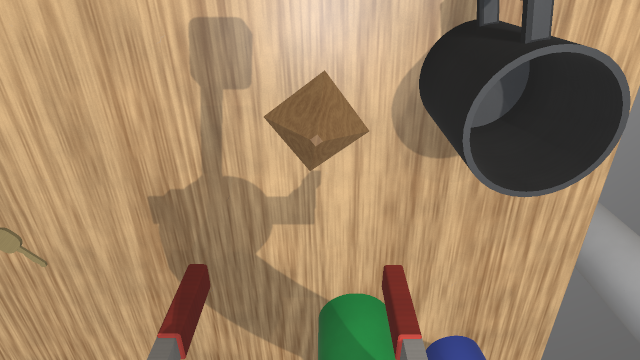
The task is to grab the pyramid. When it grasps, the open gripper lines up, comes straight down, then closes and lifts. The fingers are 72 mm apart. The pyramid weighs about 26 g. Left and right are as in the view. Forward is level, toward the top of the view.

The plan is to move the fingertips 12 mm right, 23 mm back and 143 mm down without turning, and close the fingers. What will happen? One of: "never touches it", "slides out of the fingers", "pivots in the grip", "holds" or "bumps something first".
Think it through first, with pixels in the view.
Open fingertips: (276, 168) and (370, 169)
Their height above the table: 21 mm
Way in: clear.
Between the pads: nothing. They close 5 mm short of it.
Answer: never touches it
